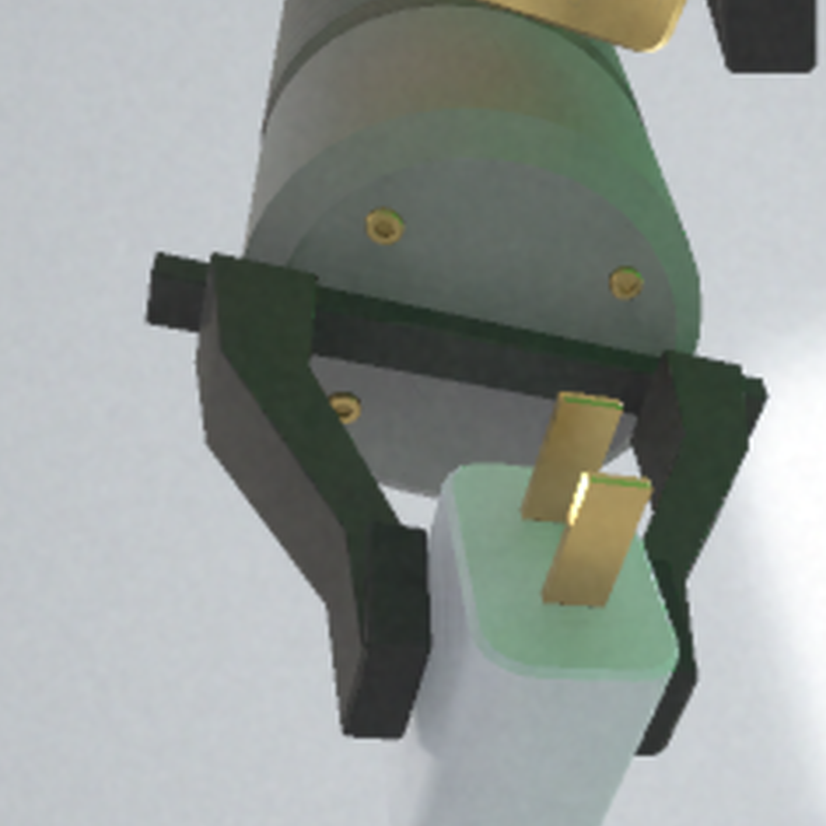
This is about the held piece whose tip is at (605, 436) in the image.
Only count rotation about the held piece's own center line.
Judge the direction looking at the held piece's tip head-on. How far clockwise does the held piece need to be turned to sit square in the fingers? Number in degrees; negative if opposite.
+5
